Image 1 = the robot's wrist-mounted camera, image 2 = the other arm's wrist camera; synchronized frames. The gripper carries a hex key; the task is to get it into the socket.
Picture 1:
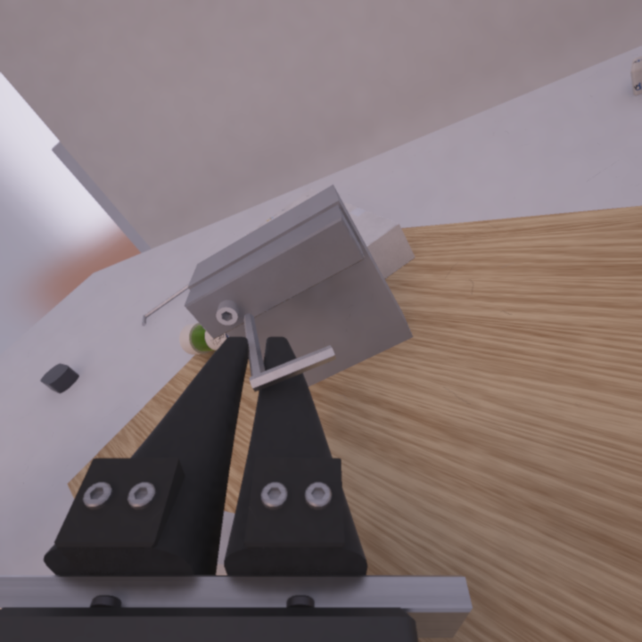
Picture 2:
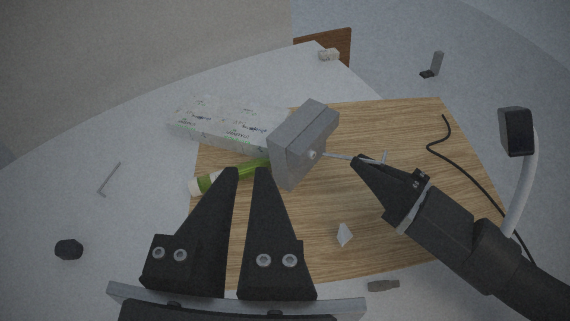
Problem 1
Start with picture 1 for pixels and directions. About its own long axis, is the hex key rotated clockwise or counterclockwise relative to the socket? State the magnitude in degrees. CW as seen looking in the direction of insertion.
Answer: Unclear from this view: probably between 32° clockwise and 5° clockwise. A closer look or another angle would help.
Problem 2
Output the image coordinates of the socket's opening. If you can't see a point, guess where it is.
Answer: (226, 316)
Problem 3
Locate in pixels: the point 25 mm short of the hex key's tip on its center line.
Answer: (252, 338)
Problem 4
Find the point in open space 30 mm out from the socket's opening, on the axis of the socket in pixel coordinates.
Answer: (216, 361)
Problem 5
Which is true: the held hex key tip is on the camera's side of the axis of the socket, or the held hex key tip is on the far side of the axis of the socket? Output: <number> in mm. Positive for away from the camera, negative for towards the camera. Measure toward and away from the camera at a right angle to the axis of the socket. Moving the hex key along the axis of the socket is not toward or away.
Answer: -4.1
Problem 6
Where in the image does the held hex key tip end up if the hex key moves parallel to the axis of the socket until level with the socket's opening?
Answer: (249, 311)
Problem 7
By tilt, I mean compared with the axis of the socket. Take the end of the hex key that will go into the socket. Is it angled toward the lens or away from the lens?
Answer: Away from the lens
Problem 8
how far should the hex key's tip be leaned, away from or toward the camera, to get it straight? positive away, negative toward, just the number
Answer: -17°
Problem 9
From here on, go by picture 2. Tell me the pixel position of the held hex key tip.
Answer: (322, 153)
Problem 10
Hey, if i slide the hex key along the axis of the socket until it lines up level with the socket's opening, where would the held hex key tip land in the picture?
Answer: (318, 151)
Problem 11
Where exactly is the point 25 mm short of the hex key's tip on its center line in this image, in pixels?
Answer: (346, 157)
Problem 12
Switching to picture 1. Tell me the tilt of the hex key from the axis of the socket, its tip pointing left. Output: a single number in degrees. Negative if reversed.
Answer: +4
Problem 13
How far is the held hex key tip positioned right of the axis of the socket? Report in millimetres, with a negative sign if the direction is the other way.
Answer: +8.6
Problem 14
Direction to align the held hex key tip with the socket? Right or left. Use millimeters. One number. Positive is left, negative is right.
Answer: +8.6
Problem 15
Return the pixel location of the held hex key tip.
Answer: (248, 317)
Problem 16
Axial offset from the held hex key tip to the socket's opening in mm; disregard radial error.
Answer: 4.6 mm
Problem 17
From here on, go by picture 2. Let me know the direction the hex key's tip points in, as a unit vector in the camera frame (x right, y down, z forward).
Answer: [-0.89, -0.16, 0.42]
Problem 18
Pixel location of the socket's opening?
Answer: (313, 155)
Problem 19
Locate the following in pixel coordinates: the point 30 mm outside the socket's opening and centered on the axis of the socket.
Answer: (340, 169)
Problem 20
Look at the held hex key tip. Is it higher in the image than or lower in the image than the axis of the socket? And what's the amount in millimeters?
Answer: 5.6 mm higher
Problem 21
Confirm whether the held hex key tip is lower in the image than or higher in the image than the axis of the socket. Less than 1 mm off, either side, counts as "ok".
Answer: higher
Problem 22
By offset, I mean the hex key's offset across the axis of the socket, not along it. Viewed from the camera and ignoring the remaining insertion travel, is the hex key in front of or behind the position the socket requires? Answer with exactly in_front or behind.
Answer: behind
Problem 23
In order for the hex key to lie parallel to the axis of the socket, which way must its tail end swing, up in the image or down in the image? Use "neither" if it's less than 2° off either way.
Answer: down
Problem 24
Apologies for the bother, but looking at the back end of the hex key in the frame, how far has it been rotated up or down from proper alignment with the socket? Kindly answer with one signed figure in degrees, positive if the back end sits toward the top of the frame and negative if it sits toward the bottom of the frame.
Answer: +17°
